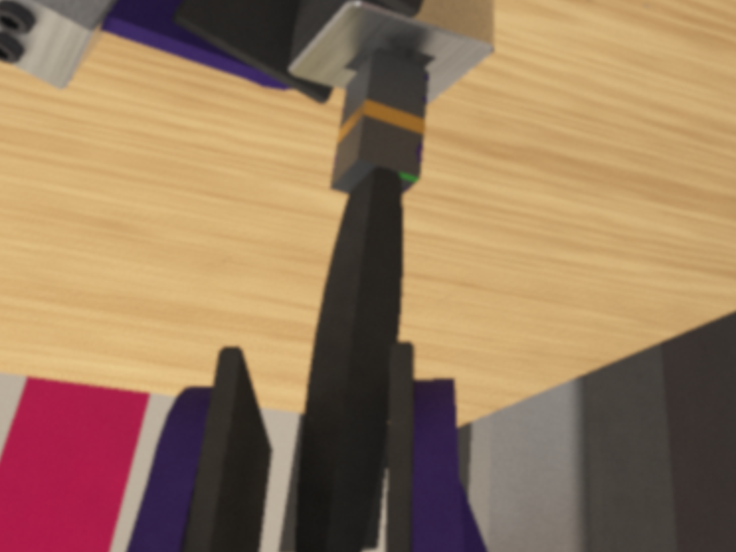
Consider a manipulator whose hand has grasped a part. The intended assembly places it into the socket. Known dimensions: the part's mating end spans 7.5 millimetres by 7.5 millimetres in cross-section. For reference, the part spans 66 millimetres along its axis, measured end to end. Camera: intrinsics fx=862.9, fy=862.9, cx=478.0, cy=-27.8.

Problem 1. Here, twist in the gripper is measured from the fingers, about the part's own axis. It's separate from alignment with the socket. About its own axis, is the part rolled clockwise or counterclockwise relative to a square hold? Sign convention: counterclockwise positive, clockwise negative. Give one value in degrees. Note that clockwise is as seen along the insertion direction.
-28
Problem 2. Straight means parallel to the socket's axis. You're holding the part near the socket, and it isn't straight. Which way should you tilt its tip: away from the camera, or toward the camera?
toward
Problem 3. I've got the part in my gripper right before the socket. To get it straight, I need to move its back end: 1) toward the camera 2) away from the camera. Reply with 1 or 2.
2
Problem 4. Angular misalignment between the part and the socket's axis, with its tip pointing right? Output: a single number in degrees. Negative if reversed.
2
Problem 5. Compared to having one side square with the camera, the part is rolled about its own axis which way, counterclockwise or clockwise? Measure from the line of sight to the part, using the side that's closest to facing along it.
Clockwise
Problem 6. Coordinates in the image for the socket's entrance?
(389, 62)
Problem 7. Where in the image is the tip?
(389, 66)
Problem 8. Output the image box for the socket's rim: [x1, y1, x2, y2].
[343, 37, 436, 85]
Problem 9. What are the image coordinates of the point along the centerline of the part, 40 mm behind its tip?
(344, 422)
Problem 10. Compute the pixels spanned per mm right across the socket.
8.2
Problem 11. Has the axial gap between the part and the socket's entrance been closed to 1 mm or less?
Yes
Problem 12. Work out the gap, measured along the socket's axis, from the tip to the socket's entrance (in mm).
1 mm
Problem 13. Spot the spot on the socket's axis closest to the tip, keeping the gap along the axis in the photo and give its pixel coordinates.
(389, 67)
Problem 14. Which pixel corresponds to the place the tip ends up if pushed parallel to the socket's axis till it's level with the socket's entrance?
(389, 62)
